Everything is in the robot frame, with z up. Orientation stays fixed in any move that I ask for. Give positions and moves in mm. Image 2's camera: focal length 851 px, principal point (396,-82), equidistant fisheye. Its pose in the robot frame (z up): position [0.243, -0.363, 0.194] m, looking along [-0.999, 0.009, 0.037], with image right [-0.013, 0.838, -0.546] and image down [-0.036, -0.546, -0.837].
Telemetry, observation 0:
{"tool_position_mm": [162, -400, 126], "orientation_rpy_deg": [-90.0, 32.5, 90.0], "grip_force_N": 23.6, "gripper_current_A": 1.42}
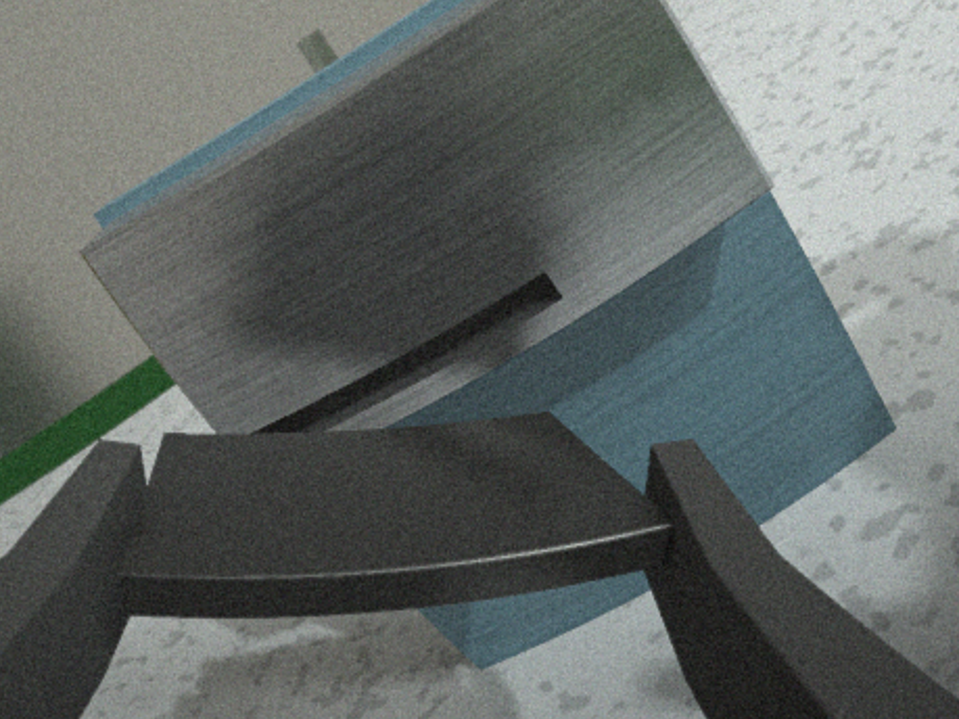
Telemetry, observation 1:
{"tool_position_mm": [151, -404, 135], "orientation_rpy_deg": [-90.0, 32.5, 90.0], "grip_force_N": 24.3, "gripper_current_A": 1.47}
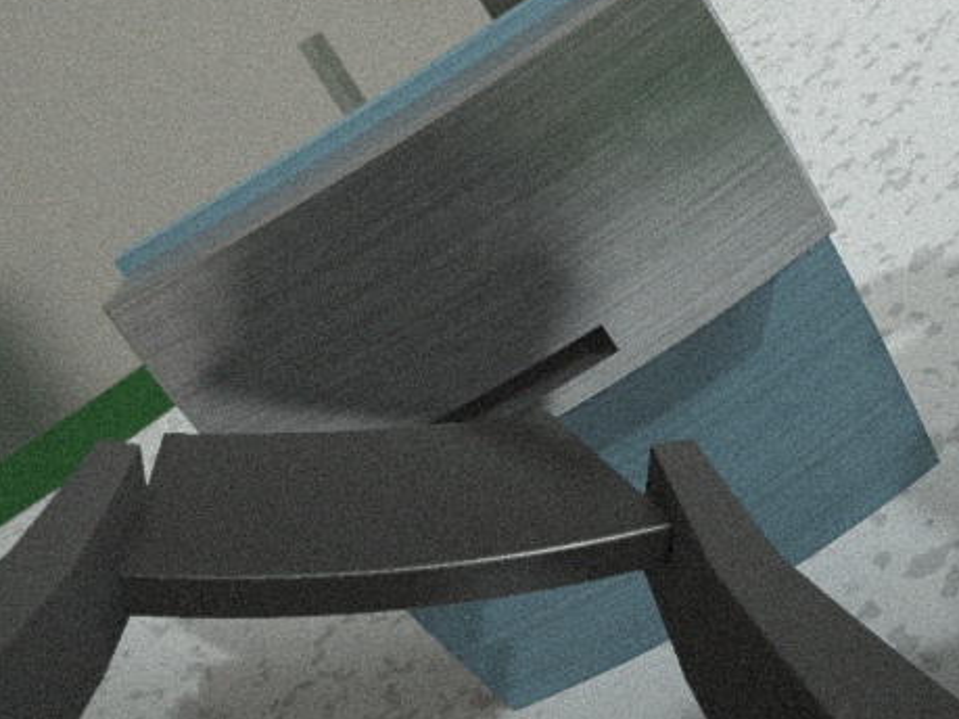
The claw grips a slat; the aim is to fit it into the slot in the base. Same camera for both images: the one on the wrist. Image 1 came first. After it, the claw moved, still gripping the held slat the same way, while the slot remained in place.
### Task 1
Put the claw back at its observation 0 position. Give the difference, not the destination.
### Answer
[11, 4, -9]
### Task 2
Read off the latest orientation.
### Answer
[-90.0, 32.5, 90.0]
